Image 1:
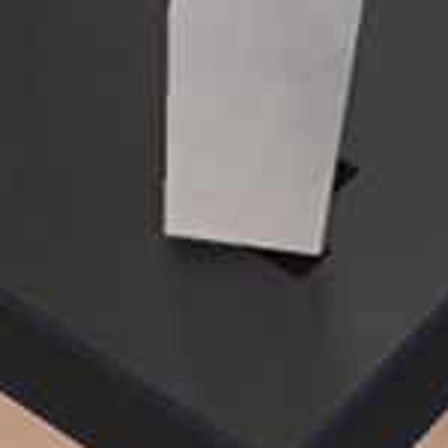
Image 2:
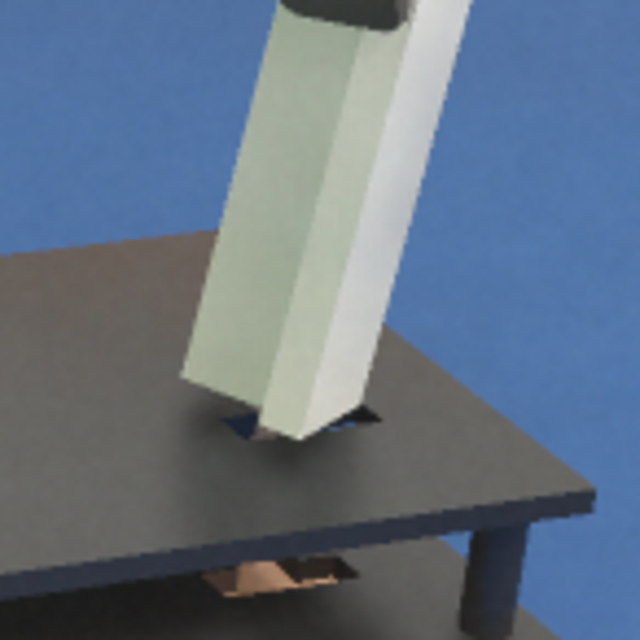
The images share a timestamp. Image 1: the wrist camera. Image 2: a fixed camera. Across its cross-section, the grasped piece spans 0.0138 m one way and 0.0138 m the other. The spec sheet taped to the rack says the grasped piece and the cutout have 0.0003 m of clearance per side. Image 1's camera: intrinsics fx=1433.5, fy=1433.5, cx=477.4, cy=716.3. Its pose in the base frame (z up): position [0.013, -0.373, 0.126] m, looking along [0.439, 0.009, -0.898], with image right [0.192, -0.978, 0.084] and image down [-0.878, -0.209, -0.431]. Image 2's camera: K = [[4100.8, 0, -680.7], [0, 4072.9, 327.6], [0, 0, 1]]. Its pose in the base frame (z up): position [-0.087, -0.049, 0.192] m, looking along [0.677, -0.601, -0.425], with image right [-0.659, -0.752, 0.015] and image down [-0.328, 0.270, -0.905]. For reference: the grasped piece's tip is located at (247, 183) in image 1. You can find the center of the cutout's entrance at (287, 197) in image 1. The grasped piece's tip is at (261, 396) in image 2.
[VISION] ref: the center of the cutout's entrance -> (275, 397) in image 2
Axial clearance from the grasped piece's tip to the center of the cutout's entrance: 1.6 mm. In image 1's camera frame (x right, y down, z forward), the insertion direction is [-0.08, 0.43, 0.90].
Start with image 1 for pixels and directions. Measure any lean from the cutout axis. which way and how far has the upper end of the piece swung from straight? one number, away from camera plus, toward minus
-5°
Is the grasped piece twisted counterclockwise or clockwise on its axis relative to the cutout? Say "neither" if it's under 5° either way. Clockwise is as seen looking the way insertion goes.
Counterclockwise
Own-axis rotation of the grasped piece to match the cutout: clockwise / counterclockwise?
Clockwise
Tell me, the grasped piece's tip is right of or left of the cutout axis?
Left
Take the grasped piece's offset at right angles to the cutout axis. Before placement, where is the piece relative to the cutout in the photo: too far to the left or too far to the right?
It's too far to the left.
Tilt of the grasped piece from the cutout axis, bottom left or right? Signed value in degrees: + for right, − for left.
-7
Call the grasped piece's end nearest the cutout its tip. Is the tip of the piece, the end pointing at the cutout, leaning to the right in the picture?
No
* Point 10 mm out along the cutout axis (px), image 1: (283, 111)
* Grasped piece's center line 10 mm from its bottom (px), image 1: (254, 102)
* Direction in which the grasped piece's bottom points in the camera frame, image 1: [-0.21, 0.35, 0.91]
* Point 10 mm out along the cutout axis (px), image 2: (288, 301)
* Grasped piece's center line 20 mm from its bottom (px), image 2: (314, 196)
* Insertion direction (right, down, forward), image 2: [-0.01, 0.91, 0.42]
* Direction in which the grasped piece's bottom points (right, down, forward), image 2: [-0.15, 0.92, 0.37]
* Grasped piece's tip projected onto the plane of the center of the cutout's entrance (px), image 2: (259, 411)
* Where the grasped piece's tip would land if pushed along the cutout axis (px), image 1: (248, 196)
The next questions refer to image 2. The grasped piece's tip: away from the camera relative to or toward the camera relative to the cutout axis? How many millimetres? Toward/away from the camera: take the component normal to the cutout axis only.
3.4 mm toward
